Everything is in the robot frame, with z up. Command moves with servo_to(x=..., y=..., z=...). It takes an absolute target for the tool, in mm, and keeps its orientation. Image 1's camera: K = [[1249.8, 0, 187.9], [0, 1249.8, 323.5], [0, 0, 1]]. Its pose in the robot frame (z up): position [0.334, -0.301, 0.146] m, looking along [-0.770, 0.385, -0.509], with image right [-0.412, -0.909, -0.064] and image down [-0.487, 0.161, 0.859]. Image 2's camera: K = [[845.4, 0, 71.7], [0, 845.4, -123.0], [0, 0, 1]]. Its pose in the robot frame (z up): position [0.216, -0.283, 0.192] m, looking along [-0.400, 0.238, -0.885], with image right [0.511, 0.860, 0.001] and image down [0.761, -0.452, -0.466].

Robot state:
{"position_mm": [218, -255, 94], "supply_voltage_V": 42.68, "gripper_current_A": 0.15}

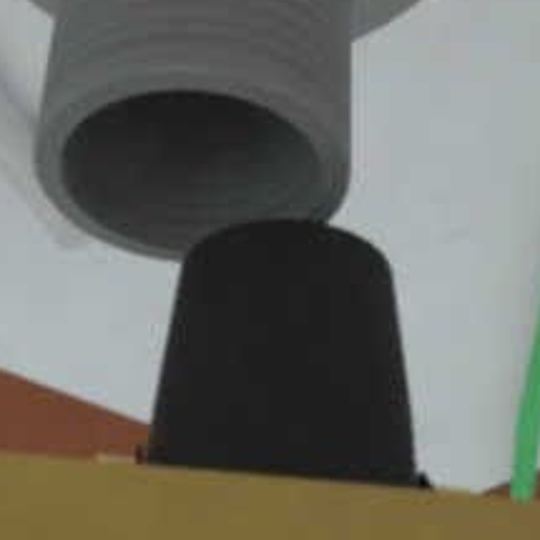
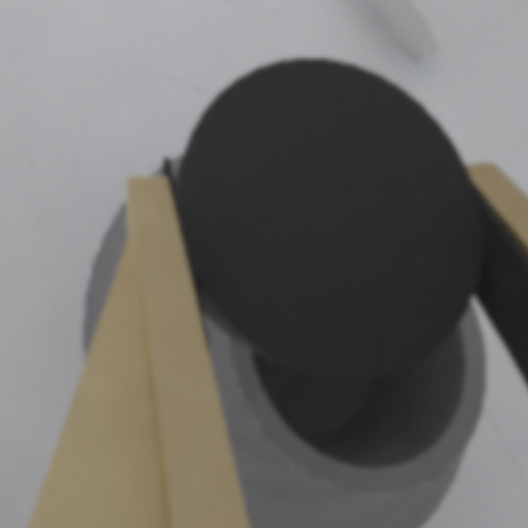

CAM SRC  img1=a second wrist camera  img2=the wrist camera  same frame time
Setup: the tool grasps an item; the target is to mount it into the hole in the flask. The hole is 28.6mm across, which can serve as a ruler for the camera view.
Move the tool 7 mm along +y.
servo_to(x=218, y=-248, z=94)
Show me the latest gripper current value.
0.15 A
